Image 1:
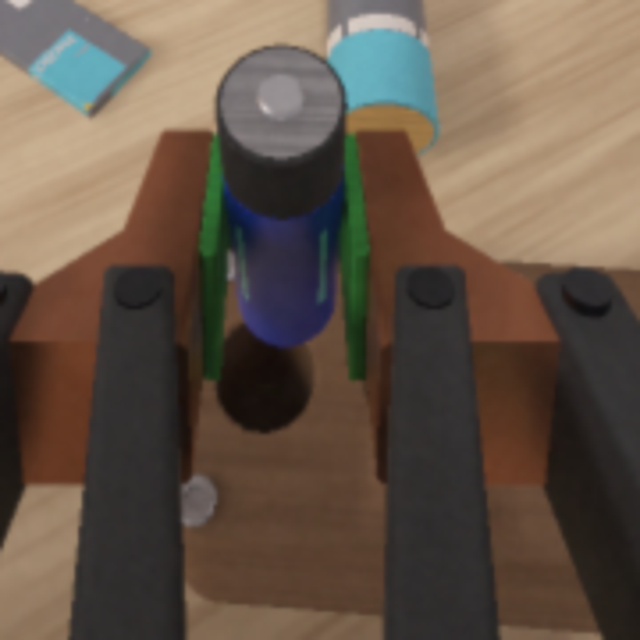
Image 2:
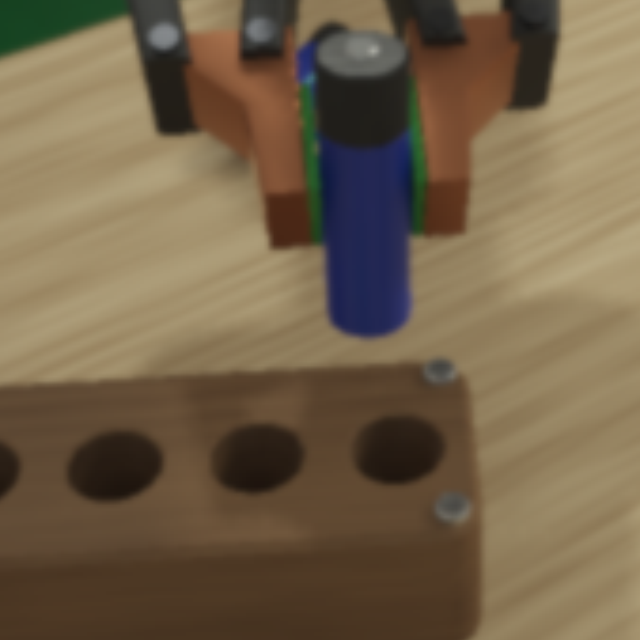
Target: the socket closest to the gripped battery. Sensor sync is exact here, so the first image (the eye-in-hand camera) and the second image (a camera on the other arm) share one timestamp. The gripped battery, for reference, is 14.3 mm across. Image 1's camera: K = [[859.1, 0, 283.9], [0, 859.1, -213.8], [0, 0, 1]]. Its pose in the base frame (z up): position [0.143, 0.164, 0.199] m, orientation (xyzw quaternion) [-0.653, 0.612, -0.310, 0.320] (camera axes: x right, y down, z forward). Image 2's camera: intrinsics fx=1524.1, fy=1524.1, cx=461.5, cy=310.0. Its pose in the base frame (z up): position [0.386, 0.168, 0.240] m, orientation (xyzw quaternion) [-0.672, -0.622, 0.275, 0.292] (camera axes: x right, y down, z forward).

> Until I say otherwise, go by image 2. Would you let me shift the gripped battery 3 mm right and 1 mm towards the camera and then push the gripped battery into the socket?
Yes. It's already straight, so go ahead.
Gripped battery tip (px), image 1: (286, 291)
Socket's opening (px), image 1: (264, 371)
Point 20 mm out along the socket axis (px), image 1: (264, 320)
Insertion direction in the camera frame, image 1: [-0.01, 0.80, 0.60]
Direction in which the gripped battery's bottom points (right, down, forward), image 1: [0.01, 0.78, 0.63]
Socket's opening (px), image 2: (396, 447)
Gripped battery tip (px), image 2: (369, 311)
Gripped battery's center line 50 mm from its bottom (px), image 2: (361, 52)
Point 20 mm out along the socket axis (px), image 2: (392, 369)
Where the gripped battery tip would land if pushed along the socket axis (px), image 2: (377, 444)
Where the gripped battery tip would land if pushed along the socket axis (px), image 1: (284, 379)
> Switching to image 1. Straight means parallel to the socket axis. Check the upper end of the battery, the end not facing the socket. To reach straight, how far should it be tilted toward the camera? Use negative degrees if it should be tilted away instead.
-2°
